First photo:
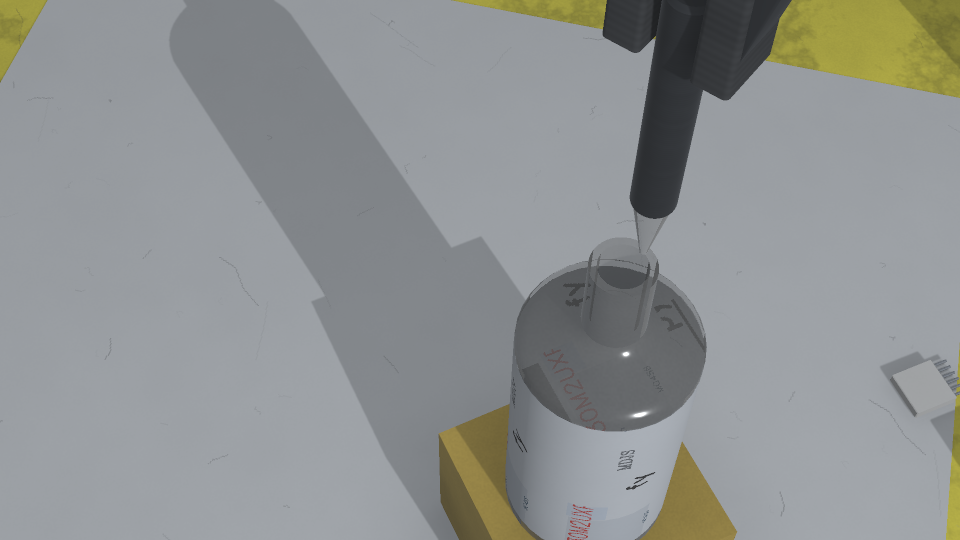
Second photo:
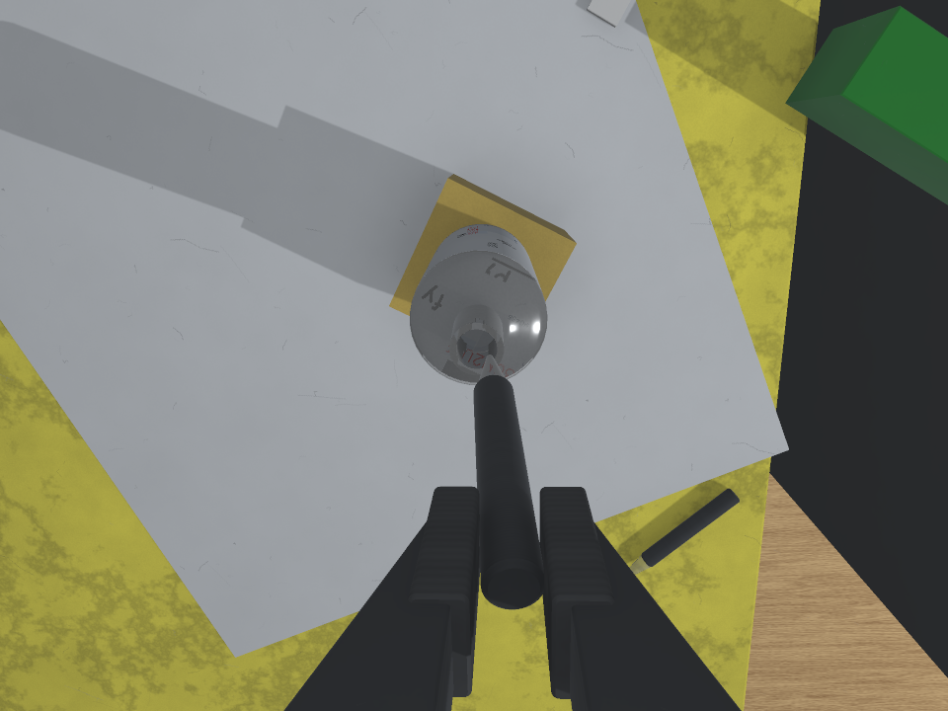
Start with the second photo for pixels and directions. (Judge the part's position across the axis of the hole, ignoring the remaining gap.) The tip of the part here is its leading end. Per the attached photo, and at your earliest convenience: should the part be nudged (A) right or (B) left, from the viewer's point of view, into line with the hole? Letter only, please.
B
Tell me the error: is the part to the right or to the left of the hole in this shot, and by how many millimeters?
To the right, 3.8 millimeters
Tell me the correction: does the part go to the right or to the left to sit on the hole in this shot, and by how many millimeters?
To the left, 3.8 millimeters
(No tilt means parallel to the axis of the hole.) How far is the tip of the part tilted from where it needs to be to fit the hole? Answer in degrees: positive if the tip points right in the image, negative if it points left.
-2°
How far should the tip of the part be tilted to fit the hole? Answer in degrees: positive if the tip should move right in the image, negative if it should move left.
+2°
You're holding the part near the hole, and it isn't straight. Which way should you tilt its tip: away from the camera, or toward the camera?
away
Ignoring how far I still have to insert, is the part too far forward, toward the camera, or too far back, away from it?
It's too far forward.
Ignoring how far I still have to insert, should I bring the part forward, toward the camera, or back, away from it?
I should bring it back.
